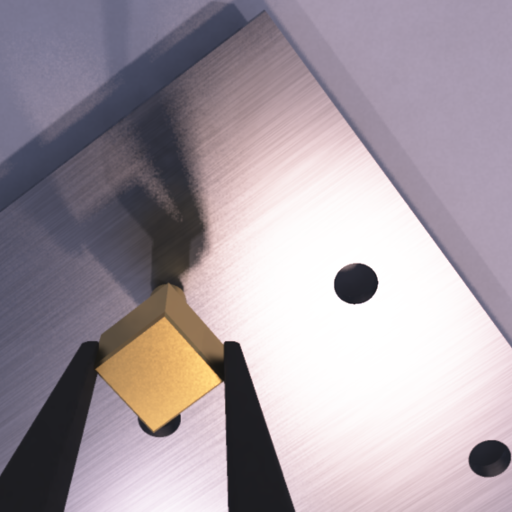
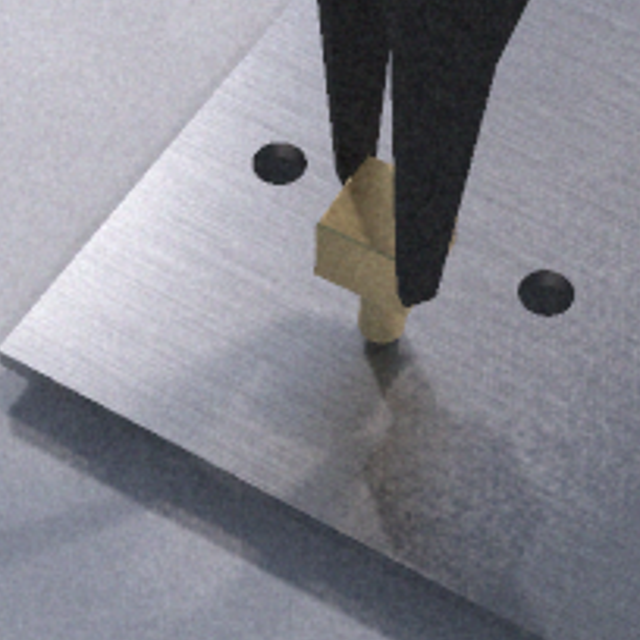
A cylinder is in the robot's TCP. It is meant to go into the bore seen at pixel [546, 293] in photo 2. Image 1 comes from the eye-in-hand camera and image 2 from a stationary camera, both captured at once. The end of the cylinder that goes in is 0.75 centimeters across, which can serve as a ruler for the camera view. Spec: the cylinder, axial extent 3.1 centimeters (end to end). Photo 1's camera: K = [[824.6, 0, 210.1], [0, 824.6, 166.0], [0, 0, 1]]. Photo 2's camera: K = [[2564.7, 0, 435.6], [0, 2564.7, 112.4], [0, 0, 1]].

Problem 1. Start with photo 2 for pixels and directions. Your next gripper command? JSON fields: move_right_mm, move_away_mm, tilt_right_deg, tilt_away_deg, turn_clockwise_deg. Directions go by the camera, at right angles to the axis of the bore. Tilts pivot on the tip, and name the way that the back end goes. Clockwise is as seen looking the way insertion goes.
{"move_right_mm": 25.6, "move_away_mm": 11.0, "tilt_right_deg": 0, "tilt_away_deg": 0, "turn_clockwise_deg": 0}
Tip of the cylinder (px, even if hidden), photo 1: (168, 299)
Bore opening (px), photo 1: (159, 418)
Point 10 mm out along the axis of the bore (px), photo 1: (156, 445)
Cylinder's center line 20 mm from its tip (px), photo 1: (162, 345)
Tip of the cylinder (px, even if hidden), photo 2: (381, 327)
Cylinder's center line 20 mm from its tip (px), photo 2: (385, 251)
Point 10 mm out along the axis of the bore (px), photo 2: (551, 255)
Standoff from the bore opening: 1.6 mm
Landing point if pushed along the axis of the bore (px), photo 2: (381, 333)
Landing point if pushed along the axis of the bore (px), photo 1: (168, 296)
